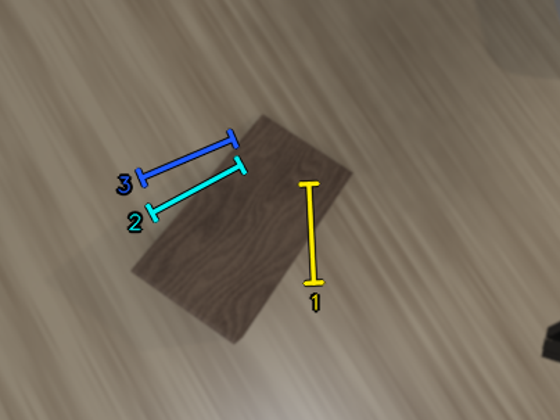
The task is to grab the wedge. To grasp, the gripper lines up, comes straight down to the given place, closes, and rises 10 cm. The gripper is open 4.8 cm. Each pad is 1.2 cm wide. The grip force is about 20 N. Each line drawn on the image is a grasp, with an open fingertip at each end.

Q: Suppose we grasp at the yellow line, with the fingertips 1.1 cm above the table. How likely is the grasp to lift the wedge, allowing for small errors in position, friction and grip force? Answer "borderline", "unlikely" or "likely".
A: unlikely
